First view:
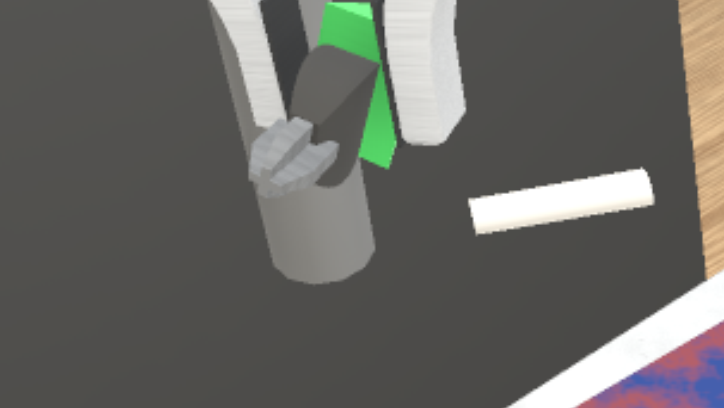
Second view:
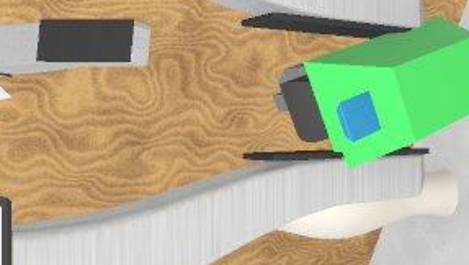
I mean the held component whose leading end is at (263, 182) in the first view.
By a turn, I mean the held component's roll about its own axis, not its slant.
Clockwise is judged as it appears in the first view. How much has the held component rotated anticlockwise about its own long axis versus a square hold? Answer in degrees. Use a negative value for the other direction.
-21
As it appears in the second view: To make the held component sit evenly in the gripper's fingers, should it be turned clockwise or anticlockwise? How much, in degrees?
Clockwise, 21°
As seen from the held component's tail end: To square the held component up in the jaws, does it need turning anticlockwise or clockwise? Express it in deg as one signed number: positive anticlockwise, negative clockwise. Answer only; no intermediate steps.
-21
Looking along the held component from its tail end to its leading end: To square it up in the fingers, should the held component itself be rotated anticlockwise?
No
